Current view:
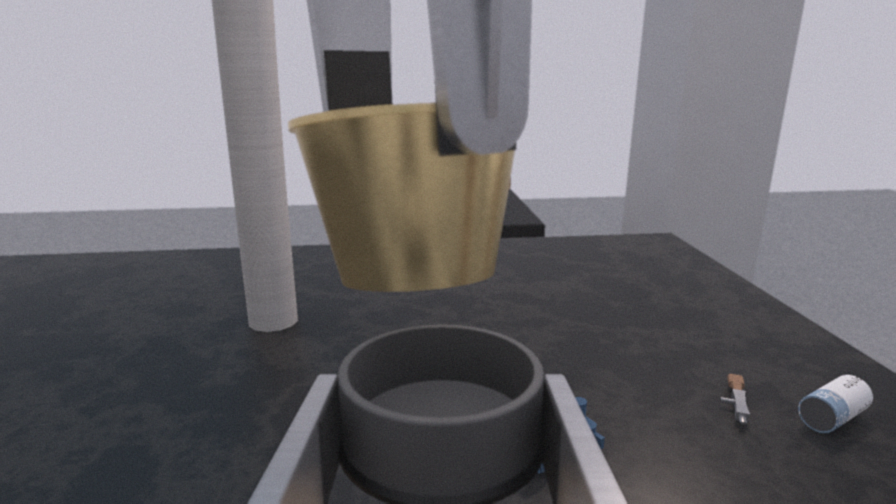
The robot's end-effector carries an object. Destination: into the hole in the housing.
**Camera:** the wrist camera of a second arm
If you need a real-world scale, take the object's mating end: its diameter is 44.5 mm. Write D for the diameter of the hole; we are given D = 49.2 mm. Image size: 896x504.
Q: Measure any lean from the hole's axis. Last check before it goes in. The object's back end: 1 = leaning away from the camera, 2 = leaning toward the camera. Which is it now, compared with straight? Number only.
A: 1

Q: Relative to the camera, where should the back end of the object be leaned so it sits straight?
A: Toward the camera

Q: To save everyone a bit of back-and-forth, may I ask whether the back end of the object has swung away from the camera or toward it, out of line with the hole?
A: Away

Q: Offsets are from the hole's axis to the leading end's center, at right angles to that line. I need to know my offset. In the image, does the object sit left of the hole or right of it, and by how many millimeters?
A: Left of it, 6.0 mm

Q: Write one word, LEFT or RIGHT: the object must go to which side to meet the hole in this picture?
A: RIGHT

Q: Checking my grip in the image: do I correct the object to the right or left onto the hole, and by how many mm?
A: Right, 6.0 mm

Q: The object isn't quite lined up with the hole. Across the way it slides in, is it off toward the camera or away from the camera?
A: away

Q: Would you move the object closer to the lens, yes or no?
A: Yes

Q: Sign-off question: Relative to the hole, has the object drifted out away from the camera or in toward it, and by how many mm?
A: Out away from the camera, 23.3 mm

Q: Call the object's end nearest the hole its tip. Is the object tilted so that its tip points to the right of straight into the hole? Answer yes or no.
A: yes

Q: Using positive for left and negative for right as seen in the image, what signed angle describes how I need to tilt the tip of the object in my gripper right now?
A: 3°
